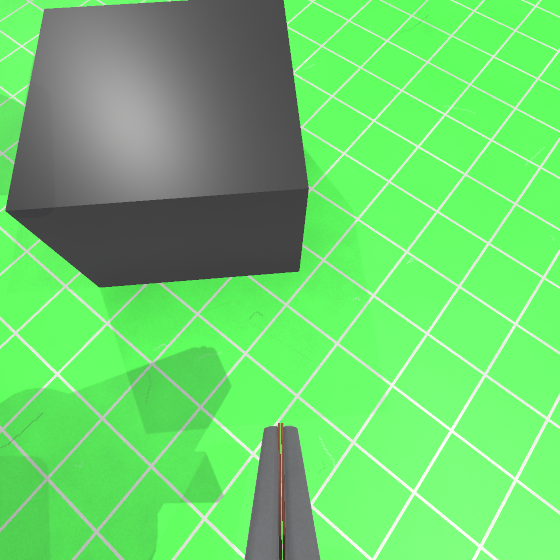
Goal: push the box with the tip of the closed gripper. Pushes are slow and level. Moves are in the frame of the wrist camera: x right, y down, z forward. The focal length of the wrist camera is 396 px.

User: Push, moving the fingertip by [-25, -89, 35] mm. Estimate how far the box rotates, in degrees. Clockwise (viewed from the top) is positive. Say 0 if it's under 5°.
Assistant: -8

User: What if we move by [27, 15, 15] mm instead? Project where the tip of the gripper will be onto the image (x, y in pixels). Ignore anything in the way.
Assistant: [356, 464]

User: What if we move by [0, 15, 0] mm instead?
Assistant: [280, 485]

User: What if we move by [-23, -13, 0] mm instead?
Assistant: [209, 395]

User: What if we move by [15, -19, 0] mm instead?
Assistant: [326, 376]
